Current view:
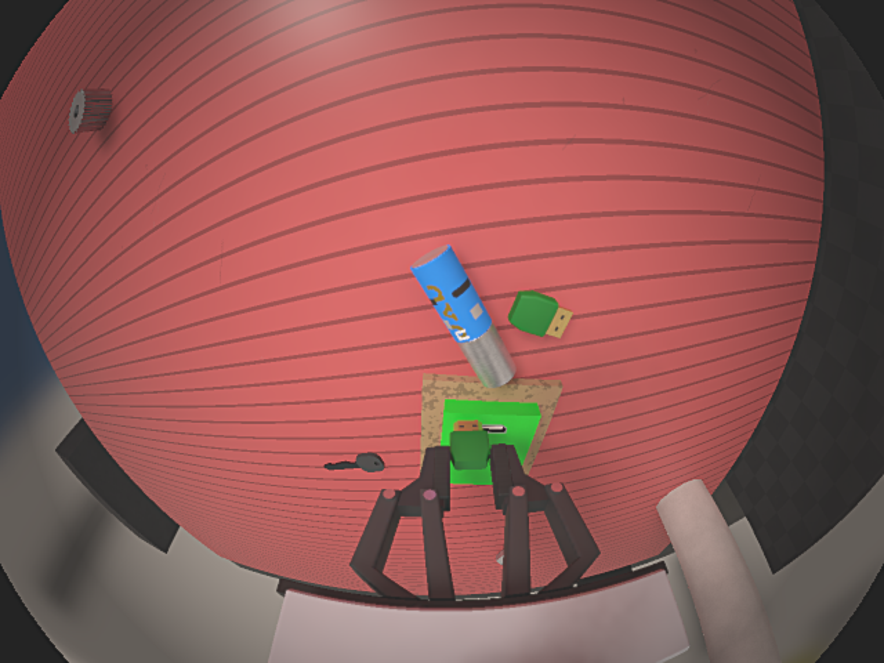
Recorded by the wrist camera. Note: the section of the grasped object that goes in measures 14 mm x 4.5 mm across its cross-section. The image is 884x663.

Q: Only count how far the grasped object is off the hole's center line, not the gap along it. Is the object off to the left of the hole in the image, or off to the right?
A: It's off to the left.

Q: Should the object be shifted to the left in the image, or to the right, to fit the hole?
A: It should be shifted to the right.

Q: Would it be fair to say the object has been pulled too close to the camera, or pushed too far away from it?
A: pulled

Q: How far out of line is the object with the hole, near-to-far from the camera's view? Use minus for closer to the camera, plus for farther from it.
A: -9 mm
